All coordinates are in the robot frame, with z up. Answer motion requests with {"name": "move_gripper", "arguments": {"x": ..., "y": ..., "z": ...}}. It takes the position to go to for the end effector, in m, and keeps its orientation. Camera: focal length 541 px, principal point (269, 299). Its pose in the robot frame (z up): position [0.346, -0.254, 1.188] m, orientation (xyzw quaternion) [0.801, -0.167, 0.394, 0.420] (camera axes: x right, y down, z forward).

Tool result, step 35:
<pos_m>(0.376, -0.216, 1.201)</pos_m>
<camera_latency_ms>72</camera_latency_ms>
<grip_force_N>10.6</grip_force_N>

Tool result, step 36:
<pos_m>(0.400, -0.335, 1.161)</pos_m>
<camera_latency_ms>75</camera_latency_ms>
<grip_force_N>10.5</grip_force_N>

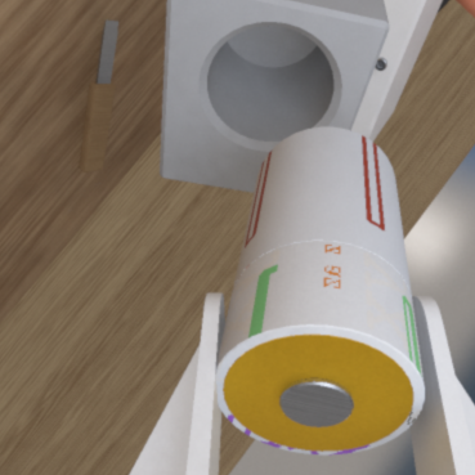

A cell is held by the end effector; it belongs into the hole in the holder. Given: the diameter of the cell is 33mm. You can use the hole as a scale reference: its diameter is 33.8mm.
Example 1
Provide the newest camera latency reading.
75 ms
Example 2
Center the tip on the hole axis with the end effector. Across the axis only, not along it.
{"name": "move_gripper", "arguments": {"x": 0.391, "y": -0.330, "z": 1.150}}
